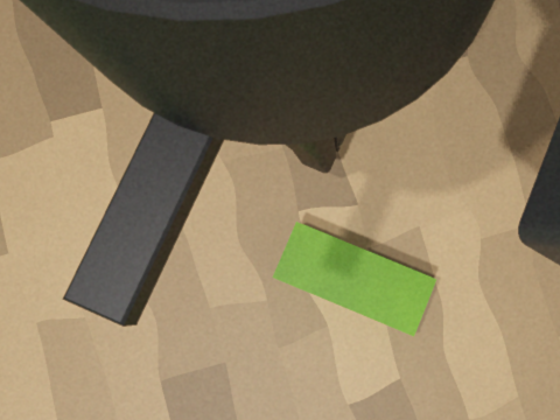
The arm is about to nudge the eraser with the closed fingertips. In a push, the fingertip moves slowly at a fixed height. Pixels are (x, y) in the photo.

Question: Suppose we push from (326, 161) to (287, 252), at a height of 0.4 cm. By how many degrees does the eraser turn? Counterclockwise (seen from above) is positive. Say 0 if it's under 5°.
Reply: 31
